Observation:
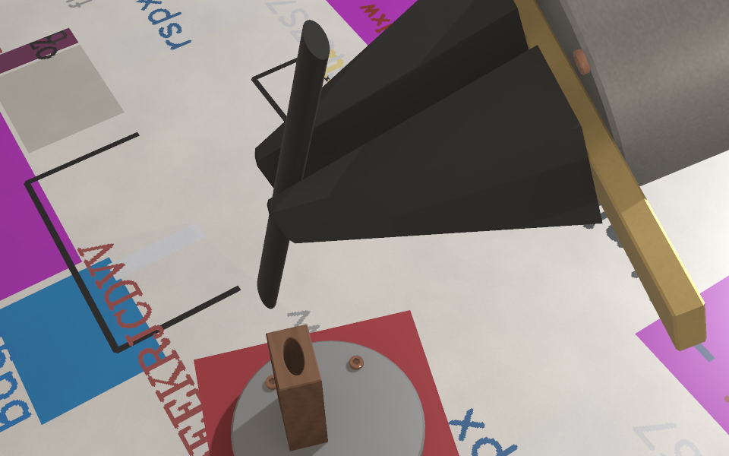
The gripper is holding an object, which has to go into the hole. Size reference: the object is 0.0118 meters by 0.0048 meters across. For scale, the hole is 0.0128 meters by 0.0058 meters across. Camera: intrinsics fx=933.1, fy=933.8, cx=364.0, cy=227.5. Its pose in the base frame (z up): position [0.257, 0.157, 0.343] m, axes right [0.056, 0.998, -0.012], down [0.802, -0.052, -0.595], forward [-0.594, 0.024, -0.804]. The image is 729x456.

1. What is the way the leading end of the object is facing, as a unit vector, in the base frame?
[0.05, -0.21, -0.98]

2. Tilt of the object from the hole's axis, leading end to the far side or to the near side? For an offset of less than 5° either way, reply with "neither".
neither

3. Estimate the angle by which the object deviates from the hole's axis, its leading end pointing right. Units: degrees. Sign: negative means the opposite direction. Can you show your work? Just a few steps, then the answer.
Leading end at (266, 290)
50 mm back along its center line: (292, 159)
If it were straight, that would be at (245, 166)
The difference has a component of 48.2 px right
At about 4.56 px/mm, that's 48.2 / 4.56 = 10.6 mm
Its top leans asin(10.6 / 50) = 12° that way, so its leading end points left
Final answer: -12

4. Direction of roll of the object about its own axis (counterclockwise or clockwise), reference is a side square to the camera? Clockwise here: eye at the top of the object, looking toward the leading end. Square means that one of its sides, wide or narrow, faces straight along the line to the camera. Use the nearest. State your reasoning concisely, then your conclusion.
Across its leading end, its midline runs from (258, 291) to (275, 289)
Square to the camera, that would run from (257, 288) to (276, 292)
So it's rolled about 20° counterclockwise
Final answer: Counterclockwise

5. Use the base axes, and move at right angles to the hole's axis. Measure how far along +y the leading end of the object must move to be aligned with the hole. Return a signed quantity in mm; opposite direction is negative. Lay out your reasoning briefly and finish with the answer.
Move right ≈ 4.2 mm, along [-0.14, 0.99, 0.00]
Move to the far side ≈ 0.2 mm, along [-0.99, -0.14, 0.00]
y: 4.2 × 0.99 + 0.2 × -0.14 = 4.1 mm
Final answer: 4.1

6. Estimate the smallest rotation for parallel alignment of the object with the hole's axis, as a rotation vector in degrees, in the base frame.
[12, 3, 0]

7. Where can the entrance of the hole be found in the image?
(293, 356)

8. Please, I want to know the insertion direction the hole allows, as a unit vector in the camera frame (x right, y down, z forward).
[0.01, 0.59, 0.80]

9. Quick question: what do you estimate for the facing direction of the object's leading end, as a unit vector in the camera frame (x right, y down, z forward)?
[-0.19, 0.63, 0.75]

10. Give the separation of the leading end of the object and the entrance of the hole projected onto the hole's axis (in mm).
37.4 mm

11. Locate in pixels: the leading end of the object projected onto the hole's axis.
(282, 287)

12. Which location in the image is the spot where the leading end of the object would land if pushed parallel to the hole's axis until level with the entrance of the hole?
(279, 359)

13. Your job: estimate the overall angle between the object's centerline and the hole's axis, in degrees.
12°
